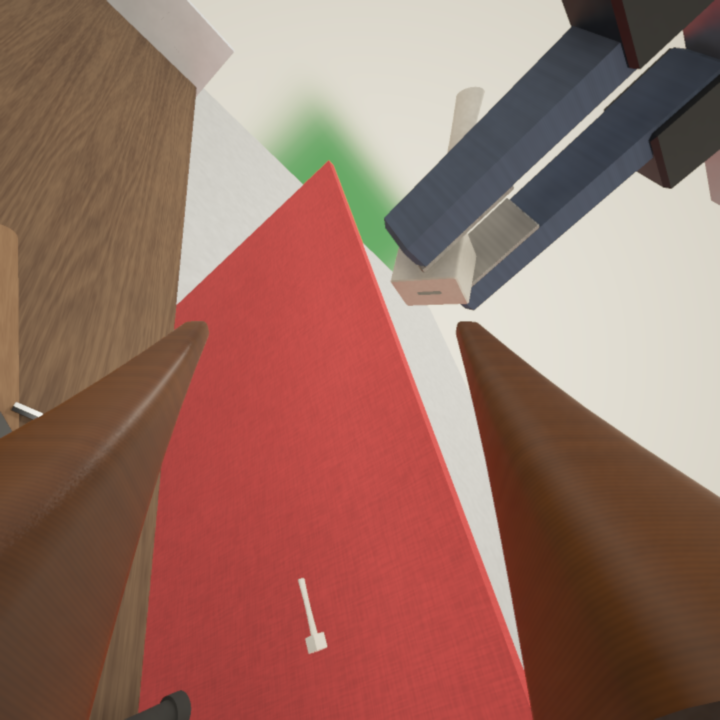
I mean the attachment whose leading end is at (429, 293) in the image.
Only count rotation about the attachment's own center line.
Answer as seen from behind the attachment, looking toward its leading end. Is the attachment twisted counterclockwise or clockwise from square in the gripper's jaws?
Counterclockwise
